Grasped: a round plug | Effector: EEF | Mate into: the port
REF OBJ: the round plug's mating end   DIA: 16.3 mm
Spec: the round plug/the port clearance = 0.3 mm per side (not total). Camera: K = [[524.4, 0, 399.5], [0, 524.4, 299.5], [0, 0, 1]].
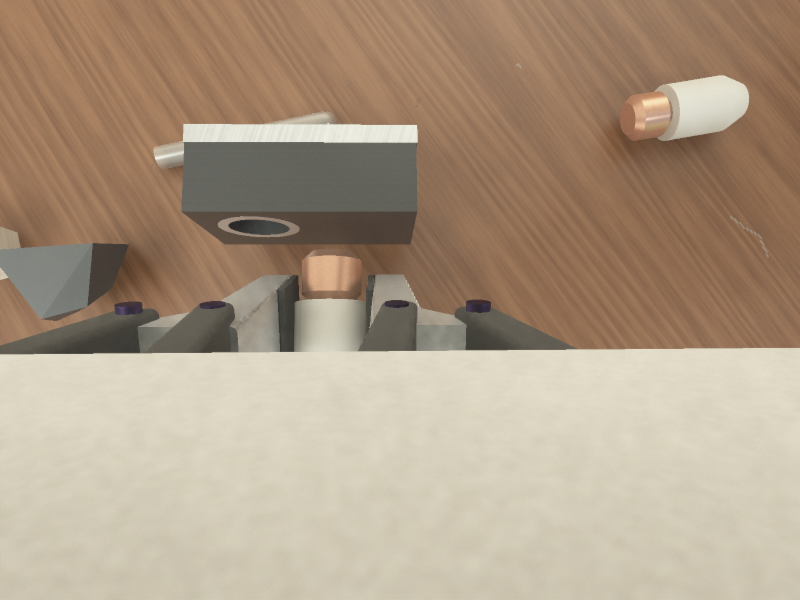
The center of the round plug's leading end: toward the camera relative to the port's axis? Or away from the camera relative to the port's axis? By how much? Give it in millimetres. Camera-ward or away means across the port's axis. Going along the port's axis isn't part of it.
Toward, 6 mm
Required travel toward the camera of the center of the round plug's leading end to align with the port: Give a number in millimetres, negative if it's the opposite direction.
-6
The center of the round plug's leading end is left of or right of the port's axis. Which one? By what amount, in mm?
Right, 20 mm
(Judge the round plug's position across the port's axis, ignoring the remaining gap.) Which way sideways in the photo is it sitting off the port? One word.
right
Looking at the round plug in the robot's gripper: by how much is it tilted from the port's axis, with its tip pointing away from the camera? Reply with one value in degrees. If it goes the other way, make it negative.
0
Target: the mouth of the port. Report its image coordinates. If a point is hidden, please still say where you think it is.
(259, 227)
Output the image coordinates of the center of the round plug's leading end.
(332, 253)
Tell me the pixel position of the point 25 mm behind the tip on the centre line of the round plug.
(331, 343)
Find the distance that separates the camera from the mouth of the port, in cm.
15.5 cm
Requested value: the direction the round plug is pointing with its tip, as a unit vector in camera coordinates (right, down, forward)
[-0.01, -0.99, 0.12]
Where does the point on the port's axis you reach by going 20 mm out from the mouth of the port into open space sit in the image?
(257, 297)
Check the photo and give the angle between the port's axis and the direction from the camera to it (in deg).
75°
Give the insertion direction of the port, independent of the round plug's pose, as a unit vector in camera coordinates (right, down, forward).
[-0.01, -0.99, 0.12]
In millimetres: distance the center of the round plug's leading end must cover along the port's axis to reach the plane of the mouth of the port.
8 mm
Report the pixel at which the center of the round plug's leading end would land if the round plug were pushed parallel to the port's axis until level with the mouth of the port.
(332, 224)
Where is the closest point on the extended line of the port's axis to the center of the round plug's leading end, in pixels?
(258, 255)
